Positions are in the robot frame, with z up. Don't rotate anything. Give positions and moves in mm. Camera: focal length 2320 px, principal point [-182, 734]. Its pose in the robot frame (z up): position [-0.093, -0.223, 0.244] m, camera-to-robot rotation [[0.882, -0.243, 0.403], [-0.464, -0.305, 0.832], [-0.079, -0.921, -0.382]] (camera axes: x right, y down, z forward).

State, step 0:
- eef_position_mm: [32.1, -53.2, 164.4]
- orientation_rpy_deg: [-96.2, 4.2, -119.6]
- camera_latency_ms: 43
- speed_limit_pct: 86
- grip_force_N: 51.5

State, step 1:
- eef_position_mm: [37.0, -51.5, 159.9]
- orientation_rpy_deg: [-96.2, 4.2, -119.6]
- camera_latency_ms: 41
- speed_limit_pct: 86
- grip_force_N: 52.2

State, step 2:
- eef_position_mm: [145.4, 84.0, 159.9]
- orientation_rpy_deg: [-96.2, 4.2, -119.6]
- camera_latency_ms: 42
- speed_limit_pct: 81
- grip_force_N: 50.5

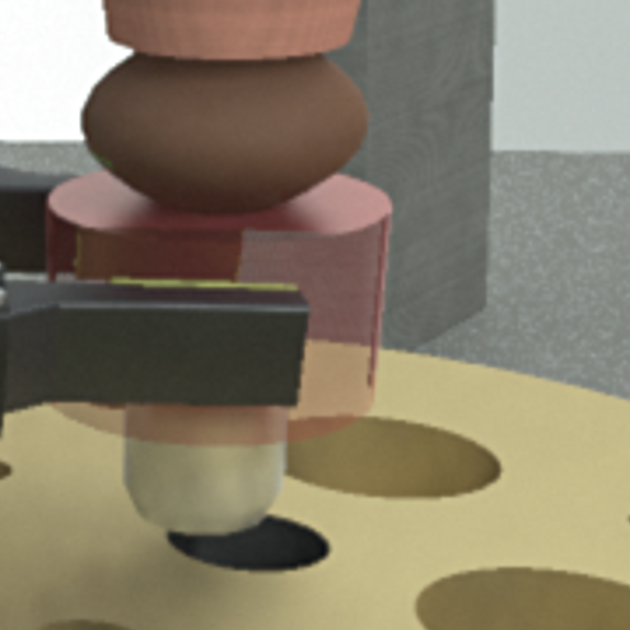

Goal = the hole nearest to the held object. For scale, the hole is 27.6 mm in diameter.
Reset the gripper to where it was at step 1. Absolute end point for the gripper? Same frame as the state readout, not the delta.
[37.0, -51.5, 159.9]

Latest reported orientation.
[-96.2, 4.2, -119.6]

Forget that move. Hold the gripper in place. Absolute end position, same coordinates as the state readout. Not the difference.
[145.4, 84.0, 159.9]
